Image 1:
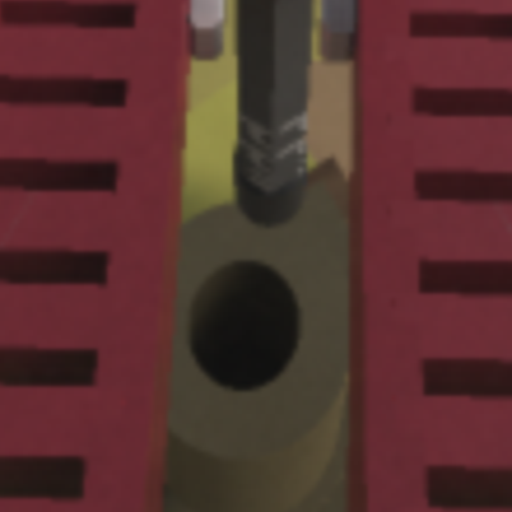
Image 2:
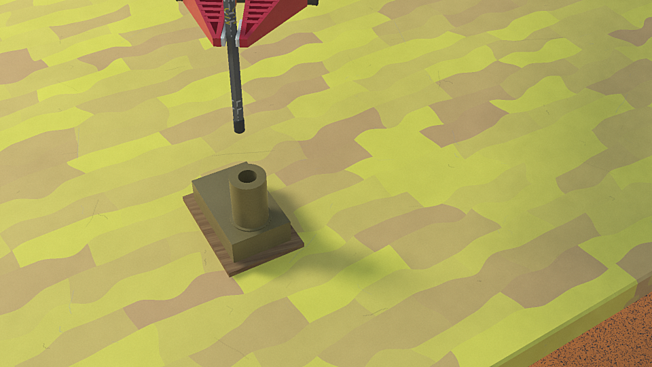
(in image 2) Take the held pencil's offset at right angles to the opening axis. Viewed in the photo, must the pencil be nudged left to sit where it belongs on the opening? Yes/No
No
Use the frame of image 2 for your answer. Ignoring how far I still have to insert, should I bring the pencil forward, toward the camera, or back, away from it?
I should bring it back.
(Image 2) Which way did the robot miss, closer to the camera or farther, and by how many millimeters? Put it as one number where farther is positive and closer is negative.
-1 mm
